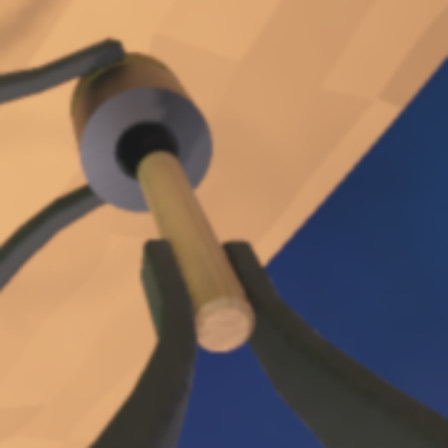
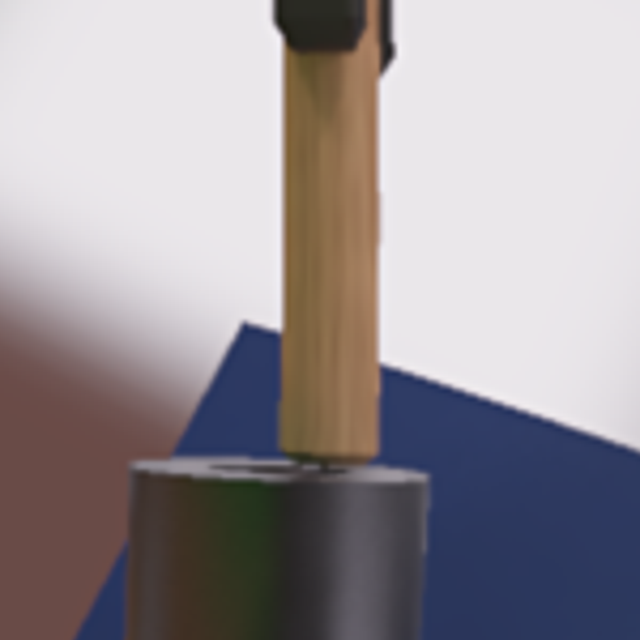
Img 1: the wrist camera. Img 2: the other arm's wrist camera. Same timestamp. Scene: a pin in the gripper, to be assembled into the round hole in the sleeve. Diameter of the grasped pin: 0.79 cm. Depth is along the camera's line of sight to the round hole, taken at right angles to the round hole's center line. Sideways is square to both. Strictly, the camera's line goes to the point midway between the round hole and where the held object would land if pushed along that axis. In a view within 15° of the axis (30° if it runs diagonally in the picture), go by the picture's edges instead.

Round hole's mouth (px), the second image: [278, 469]
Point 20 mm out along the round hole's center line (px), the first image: [165, 194]

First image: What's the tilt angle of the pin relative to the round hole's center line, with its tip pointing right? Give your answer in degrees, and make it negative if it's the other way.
0
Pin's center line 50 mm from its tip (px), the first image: [219, 313]
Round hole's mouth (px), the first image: [146, 151]

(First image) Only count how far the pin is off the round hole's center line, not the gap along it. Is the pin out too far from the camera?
Yes

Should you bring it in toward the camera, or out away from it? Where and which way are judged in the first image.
In toward the camera
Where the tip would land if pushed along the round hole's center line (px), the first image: [158, 170]
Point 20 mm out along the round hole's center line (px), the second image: [282, 218]
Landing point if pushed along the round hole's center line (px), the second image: [327, 470]
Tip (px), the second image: [327, 464]

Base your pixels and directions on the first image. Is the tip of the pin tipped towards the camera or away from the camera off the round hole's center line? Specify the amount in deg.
0 degrees
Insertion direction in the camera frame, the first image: [0.00, -0.42, 0.91]
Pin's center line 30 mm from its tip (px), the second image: [330, 95]
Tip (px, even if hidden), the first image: [158, 171]
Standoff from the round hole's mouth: 0 mm
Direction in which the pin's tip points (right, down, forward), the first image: [0.01, -0.42, 0.91]

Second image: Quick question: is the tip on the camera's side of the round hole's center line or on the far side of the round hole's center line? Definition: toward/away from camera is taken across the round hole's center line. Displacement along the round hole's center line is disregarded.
Far side
